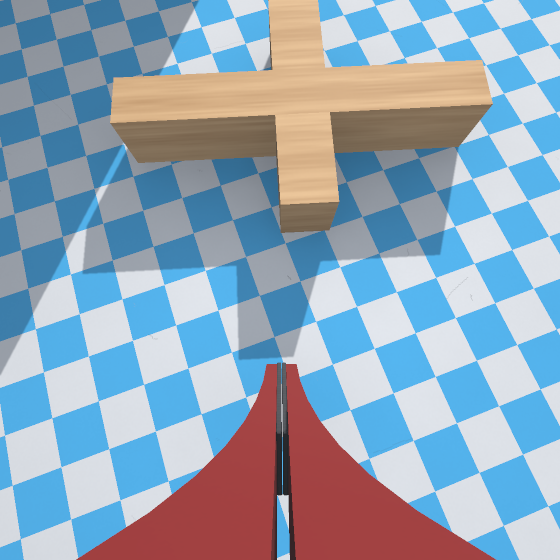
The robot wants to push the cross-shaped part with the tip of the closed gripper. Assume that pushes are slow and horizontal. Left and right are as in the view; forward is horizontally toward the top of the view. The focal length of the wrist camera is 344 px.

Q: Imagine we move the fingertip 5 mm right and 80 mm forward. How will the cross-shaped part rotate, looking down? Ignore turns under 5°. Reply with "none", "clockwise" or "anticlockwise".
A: none

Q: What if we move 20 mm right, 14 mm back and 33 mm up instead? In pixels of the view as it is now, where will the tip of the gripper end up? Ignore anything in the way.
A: (382, 472)
